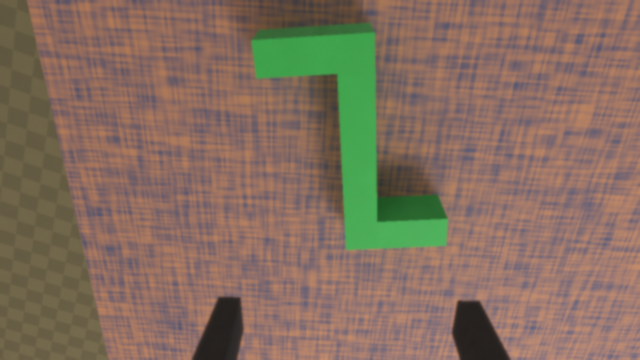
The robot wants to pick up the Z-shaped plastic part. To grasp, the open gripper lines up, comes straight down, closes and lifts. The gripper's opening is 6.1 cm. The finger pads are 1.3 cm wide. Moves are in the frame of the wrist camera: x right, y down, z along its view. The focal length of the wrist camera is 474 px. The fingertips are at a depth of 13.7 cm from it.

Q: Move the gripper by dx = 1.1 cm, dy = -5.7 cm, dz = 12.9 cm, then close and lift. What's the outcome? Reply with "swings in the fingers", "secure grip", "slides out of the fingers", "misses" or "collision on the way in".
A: secure grip

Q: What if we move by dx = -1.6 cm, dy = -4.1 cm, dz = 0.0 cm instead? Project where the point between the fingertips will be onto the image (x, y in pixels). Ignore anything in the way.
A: [292, 174]

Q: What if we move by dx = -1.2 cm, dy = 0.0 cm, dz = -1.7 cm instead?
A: [303, 334]
